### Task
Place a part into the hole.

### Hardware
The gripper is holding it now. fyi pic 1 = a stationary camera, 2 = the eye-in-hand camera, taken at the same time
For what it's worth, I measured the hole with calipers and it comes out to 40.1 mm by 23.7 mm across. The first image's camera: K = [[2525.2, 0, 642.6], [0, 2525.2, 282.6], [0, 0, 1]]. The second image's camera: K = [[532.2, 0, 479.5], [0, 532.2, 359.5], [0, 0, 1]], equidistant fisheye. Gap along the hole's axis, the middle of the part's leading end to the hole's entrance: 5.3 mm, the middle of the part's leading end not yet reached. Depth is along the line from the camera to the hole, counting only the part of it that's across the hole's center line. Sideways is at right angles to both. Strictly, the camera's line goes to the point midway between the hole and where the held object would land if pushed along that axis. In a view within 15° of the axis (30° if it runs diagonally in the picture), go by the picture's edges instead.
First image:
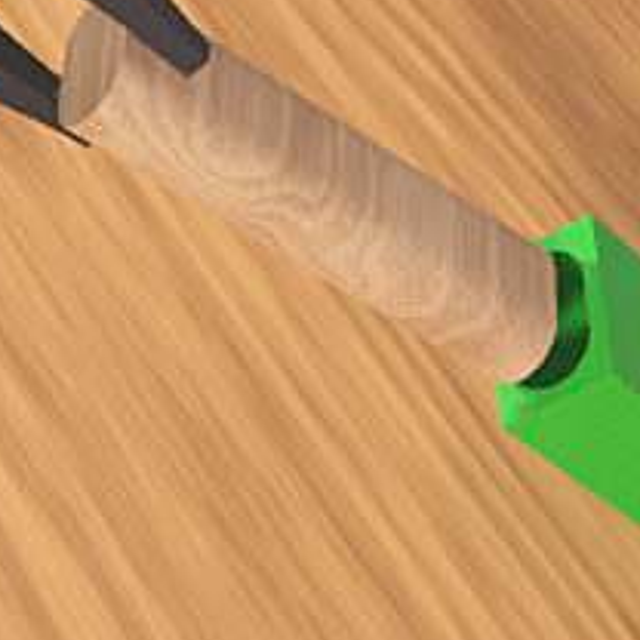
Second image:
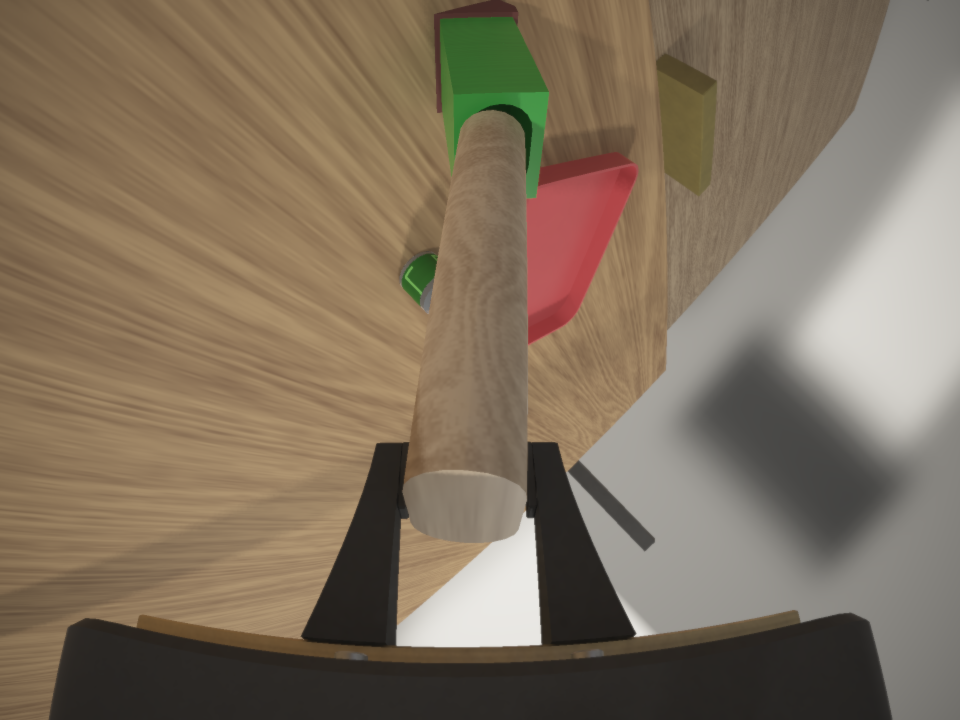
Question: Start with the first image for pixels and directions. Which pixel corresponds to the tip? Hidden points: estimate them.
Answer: (522, 315)

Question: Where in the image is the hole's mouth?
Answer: (546, 319)

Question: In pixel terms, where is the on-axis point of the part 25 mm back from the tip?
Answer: (447, 269)

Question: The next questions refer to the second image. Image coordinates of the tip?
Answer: (491, 158)

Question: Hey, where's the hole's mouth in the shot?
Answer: (498, 150)

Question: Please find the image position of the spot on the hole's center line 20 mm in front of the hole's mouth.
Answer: (507, 183)

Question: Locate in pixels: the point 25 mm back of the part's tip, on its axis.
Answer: (488, 197)

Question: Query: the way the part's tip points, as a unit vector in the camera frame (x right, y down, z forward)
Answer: [0.05, -0.79, 0.61]

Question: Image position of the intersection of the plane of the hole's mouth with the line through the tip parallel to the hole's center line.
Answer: (489, 150)

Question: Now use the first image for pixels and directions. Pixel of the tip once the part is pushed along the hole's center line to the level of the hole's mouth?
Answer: (534, 324)

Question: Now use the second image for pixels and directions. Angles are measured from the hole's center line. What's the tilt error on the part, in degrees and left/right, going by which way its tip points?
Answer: 9° right

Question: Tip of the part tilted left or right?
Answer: Right

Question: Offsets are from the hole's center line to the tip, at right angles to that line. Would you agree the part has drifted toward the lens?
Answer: Yes

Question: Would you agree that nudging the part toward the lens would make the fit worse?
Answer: Yes

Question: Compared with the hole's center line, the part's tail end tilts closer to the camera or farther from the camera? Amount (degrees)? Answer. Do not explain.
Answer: 7° closer

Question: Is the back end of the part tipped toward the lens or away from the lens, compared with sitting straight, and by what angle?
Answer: Toward the lens, 7°

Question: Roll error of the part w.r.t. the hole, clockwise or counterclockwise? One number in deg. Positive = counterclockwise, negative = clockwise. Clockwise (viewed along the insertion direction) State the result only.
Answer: 0

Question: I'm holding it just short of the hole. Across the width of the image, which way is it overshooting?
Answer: To the left.

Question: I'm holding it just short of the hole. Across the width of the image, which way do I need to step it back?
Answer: To the right.

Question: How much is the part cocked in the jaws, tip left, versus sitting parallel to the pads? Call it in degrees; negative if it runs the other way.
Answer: -4
